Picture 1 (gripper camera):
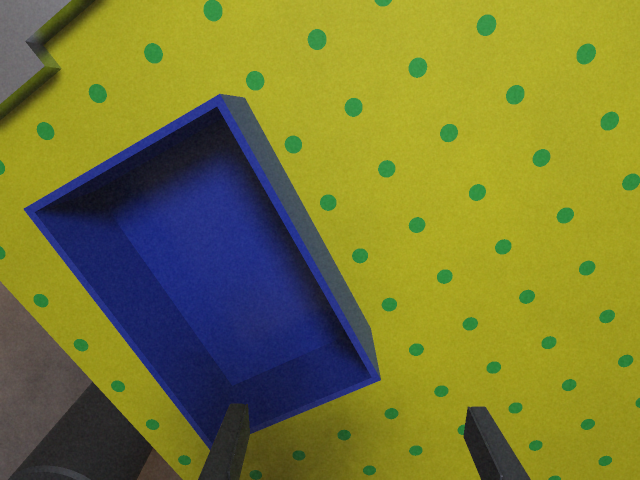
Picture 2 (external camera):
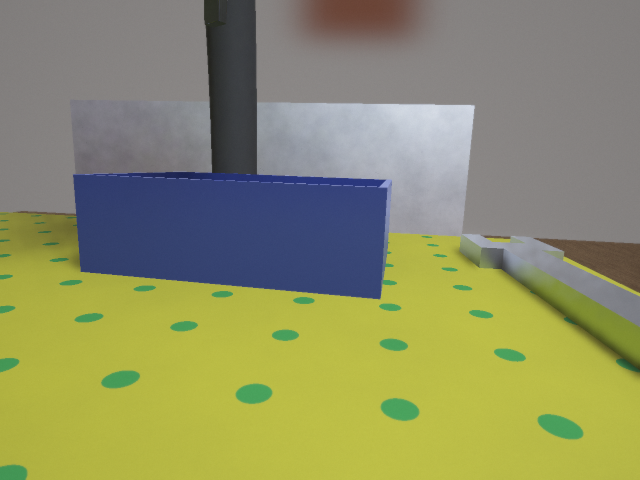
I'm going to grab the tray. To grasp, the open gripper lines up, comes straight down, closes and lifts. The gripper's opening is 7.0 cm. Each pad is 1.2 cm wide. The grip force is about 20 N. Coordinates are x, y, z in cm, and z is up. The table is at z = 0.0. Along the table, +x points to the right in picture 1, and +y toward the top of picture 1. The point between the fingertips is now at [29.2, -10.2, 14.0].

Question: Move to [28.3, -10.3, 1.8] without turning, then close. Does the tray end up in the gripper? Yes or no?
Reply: Yes
